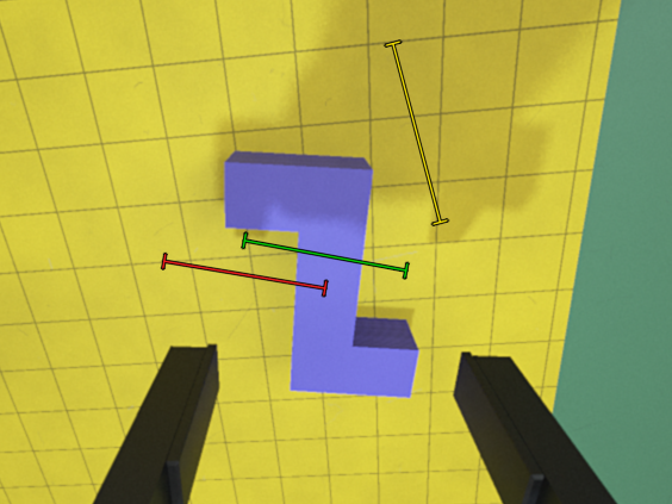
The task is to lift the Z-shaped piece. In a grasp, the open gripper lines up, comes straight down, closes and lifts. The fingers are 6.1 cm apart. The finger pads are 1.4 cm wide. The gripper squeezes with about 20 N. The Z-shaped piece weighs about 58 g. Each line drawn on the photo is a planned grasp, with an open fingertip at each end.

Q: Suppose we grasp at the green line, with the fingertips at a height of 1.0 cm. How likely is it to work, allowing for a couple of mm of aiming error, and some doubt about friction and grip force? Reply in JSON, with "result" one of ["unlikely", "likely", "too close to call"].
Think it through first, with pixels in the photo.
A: Open fingertips: (244, 240) and (406, 270)
Way in: clear.
The fingers overlap it by 1.1 cm from their tips.
Width at the pads: 2.3 cm
Once gripped, the pads press on it head-on.
Weight: about 58 g
Center of mass: (325, 278), 0.9 cm horizontally from the middle of where it's gripped
The pads can hold that.
Answer: {"result": "likely"}
